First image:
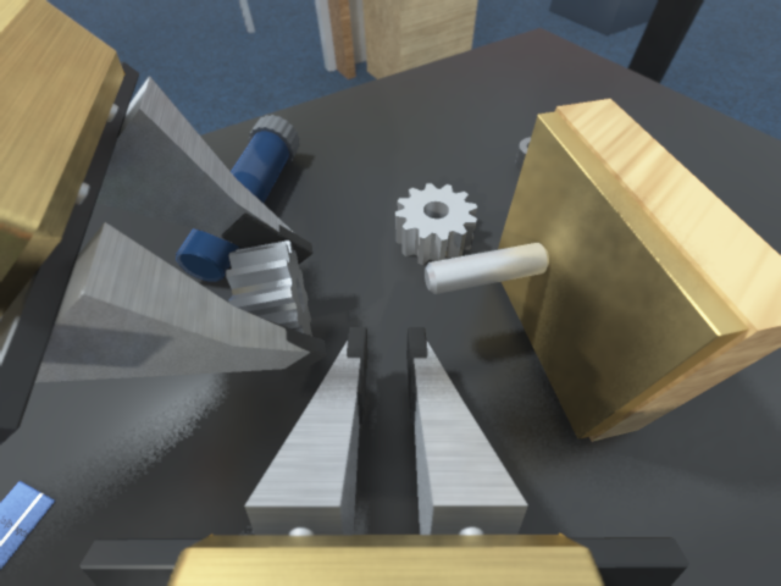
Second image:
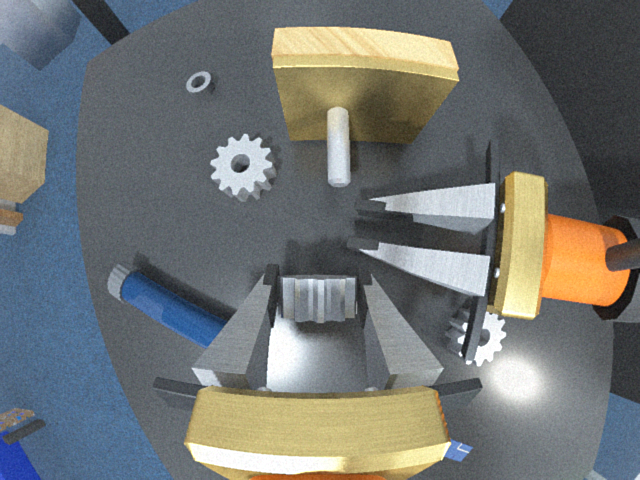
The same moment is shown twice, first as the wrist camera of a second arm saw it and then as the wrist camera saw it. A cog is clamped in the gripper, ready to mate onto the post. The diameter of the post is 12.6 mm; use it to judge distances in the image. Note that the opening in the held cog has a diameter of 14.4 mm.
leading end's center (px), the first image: (300, 294)
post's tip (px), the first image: (427, 279)
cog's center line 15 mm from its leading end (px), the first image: (263, 301)
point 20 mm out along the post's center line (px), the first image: (376, 289)
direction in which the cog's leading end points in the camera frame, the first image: [0.98, -0.19, 0.09]
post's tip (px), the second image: (339, 185)
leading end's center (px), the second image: (317, 276)
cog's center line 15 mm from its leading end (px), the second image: (317, 302)
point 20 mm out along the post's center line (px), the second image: (339, 220)
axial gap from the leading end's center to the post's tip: 51 mm
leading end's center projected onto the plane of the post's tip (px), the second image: (318, 189)
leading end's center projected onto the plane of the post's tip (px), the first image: (418, 272)

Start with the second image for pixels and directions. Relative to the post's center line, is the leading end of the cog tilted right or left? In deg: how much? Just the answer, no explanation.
0°

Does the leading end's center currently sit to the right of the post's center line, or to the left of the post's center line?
left

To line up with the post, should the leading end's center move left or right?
right

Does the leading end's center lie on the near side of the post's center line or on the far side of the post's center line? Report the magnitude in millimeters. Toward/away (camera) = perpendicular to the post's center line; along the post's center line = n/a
10 mm to the far side

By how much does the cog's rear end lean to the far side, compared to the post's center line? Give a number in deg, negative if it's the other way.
1

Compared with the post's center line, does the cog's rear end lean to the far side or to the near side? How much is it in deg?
1° to the far side
